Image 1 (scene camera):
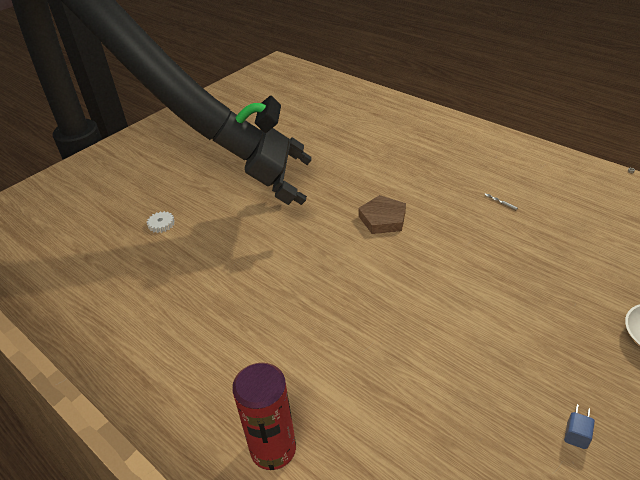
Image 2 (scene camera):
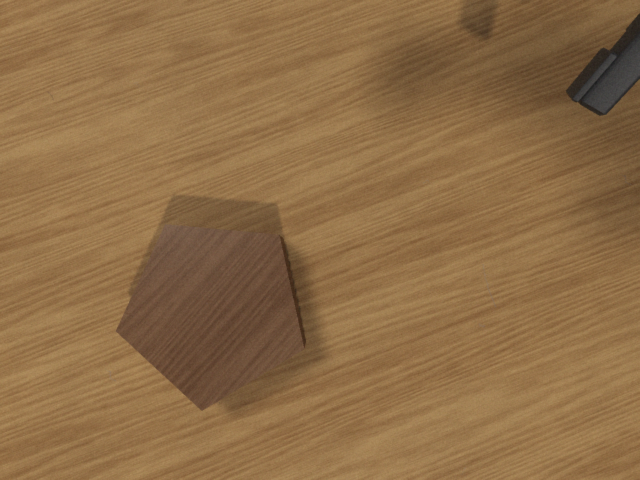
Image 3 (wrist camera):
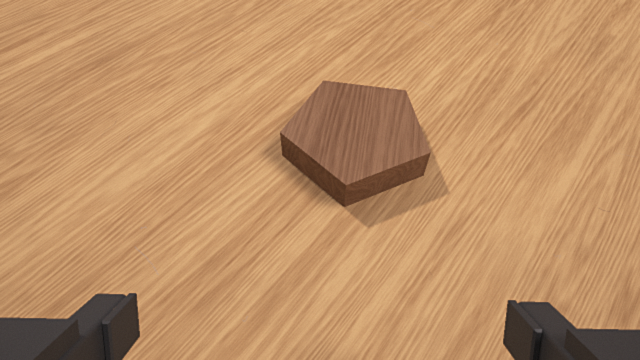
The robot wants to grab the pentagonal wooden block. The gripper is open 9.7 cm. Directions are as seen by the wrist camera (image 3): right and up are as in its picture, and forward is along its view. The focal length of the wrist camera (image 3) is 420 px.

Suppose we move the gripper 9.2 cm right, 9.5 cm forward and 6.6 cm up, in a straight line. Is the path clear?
Yes
